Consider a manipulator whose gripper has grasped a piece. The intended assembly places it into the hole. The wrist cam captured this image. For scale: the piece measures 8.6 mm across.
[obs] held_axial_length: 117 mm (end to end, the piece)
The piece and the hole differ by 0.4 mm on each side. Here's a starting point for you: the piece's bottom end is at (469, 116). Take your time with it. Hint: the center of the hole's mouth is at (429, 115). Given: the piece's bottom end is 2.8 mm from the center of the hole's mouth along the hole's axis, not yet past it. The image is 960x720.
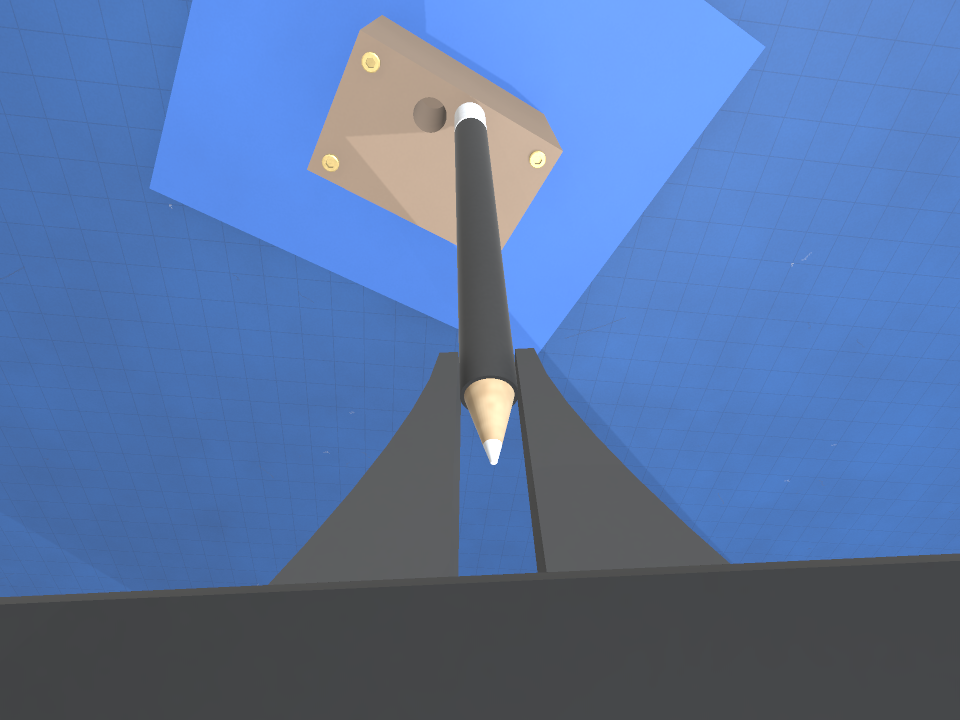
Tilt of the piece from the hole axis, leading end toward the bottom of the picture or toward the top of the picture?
up
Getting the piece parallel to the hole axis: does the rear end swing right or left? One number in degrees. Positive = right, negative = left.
-1
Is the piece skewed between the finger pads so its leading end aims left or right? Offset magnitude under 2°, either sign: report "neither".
neither
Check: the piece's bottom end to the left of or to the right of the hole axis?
right
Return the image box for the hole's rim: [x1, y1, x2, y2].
[413, 97, 446, 132]
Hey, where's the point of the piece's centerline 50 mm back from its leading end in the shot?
(476, 207)
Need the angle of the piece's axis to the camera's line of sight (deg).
21°
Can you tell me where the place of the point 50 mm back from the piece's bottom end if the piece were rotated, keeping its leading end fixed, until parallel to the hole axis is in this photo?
(471, 171)
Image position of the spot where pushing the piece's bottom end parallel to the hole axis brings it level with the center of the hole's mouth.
(469, 114)
